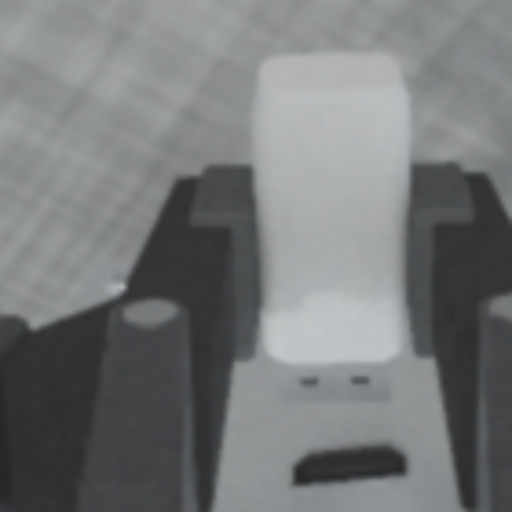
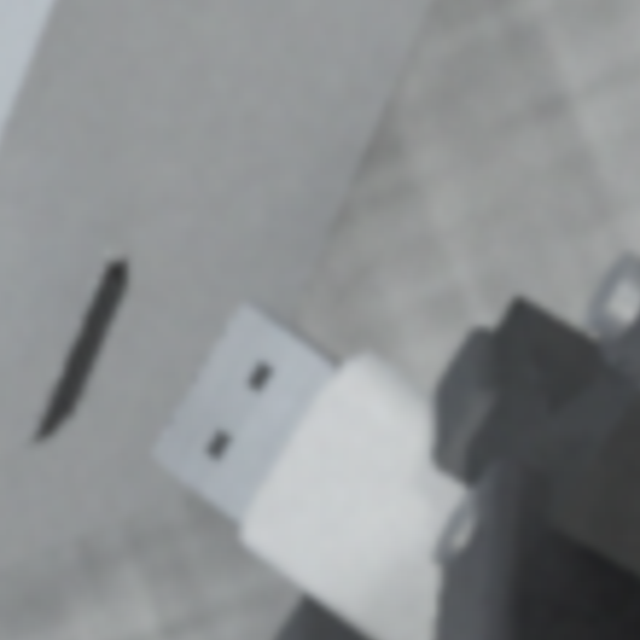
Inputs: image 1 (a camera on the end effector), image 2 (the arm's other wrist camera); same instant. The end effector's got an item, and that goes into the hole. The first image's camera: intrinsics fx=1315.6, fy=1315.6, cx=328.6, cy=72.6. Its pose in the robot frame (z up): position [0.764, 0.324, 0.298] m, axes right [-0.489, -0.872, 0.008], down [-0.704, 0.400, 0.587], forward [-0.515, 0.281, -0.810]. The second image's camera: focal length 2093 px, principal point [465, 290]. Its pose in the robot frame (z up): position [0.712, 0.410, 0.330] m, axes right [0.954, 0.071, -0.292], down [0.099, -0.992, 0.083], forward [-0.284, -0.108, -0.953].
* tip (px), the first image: [334, 389]
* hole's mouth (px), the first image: [349, 465]
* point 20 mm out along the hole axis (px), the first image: [326, 357]
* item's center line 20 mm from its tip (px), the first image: [333, 276]
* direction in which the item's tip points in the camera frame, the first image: [0.01, 0.81, 0.59]
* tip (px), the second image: [206, 374]
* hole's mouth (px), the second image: [86, 348]
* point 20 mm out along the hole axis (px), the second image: [319, 477]
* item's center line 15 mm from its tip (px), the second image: [365, 490]
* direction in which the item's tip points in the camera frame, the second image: [-0.80, -0.56, 0.20]
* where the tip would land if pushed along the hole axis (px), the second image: [127, 331]
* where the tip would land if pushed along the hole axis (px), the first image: [342, 426]

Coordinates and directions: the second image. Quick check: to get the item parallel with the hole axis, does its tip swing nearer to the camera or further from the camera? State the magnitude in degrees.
further, 2.2°

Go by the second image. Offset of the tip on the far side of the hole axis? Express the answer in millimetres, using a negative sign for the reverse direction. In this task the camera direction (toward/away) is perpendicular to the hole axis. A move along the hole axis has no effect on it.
+6

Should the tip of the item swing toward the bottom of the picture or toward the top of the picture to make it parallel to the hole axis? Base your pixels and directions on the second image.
down

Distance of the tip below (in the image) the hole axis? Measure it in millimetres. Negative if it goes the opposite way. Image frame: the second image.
-3

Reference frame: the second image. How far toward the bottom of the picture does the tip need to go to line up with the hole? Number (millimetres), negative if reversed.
+3
